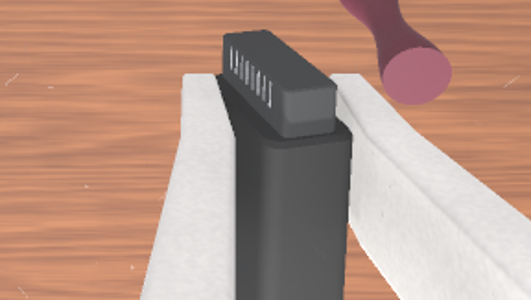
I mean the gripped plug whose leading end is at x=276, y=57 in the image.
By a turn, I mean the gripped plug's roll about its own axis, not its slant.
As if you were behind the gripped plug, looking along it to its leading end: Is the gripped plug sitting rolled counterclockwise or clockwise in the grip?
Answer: clockwise
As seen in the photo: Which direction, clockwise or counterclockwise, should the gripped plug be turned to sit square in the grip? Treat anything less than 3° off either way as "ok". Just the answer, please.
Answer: clockwise
